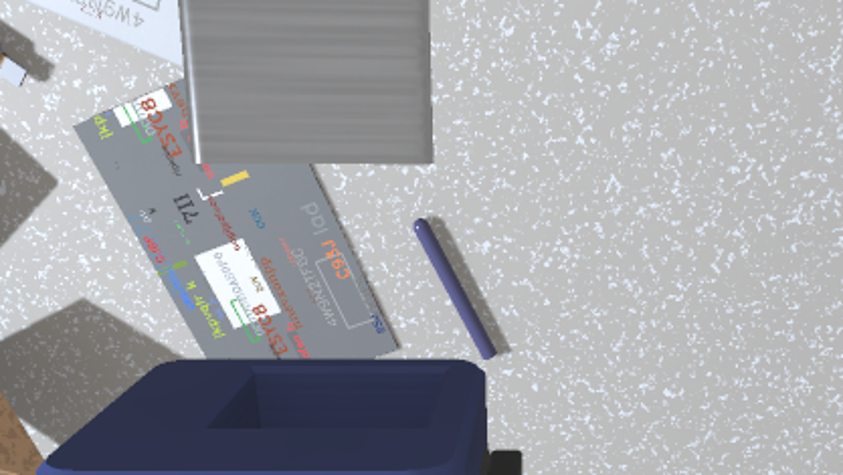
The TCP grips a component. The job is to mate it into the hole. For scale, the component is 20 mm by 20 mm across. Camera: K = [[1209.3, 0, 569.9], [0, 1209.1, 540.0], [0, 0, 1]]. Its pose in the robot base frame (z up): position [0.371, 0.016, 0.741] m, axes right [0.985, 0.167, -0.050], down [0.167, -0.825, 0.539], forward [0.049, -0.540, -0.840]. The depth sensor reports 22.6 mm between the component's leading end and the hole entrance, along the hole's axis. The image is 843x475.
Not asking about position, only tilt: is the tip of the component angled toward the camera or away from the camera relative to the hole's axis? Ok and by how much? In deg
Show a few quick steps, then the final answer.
If it were straight, the component would be seen about 84° from end-on
It's seen about 90° from end-on
Its rear end leans 90 - 84 = 6° away from the camera, so its tip points toward the camera
Final answer: Toward, 6°

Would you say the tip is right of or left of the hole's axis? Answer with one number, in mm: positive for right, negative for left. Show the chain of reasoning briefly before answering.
Tip at [322, 163], hole at [332, 394]
Gap along the axis ≈ 22.6 mm
Pushed straight in, it lands at [341, 400]
Its miss has a component of 8.2 px right
Scale that way ≈ 10.16 px/mm
Offset = 8.2 / 10.16 = 0.8 mm
Final answer: 0.8

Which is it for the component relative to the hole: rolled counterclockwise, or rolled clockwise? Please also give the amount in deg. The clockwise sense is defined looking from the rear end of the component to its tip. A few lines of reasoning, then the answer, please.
Across its tip, its midline runs from [211, 162] to [431, 163]
Matched to the hole, that would run from [213, 162] to [431, 164]
So it's rolled about 5° counterclockwise
Final answer: Counterclockwise, 5°

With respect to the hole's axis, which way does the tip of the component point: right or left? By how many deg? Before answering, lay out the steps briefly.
Tip at [322, 163]
10 mm back along its center line: [316, 46]
If it were straight, that would be at [313, 45]
The difference has a component of 2.9 px right
At about 11.45 px/mm, that's 2.9 / 11.45 = 0.3 mm
Its rear end leans asin(0.3 / 10) = 2° that way, so its tip points left
Final answer: Left, 2°

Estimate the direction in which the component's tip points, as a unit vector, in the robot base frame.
[0.17, -0.95, 0.26]

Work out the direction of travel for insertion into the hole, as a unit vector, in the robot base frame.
[0.17, -0.97, 0.16]

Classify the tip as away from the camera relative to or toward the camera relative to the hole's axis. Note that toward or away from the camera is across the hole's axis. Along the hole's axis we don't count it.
Toward

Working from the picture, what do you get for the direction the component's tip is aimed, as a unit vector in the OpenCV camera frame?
[-0.01, 0.95, 0.30]

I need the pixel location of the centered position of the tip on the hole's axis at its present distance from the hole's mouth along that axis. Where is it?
[313, 160]
